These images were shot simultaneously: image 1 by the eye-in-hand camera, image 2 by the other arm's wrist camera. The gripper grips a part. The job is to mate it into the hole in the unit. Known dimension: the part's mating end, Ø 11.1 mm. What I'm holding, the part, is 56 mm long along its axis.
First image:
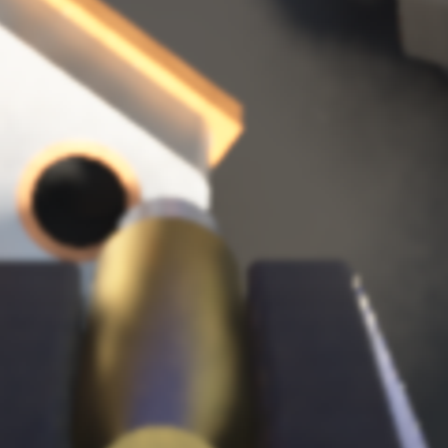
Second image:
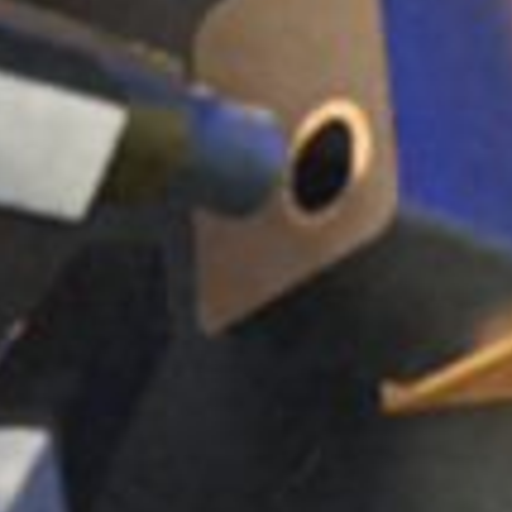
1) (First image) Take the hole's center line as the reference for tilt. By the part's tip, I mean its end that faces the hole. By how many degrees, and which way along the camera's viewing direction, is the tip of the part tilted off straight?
1.7° toward the camera
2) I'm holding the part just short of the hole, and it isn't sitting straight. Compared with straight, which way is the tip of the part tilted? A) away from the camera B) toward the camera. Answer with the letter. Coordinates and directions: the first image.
B
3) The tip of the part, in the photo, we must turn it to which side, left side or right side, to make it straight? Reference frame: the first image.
right
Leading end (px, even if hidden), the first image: (168, 240)
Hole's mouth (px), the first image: (79, 201)
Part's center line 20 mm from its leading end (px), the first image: (166, 308)
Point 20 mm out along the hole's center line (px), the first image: (60, 252)
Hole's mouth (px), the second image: (323, 164)
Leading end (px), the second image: (262, 170)
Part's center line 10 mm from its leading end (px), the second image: (179, 142)
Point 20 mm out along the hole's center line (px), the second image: (176, 105)
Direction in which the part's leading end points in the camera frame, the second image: [0.68, 0.25, 0.69]
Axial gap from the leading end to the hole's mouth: 14.0 mm
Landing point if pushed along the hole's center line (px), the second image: (367, 210)
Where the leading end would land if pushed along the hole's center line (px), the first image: (174, 205)
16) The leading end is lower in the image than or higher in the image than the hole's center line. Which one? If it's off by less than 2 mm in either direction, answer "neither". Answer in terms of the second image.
Lower
